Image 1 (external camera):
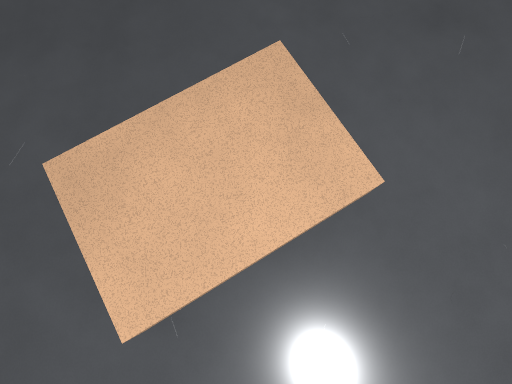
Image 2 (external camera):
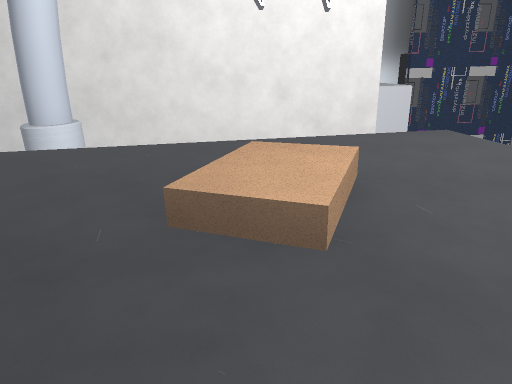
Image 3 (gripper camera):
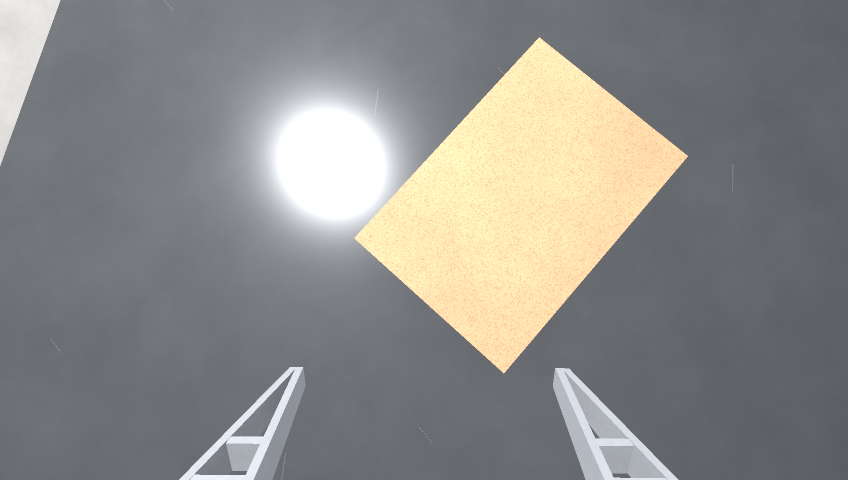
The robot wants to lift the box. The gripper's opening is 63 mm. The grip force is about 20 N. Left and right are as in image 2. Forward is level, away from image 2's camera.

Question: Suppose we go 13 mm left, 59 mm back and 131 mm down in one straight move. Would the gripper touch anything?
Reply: Yes.
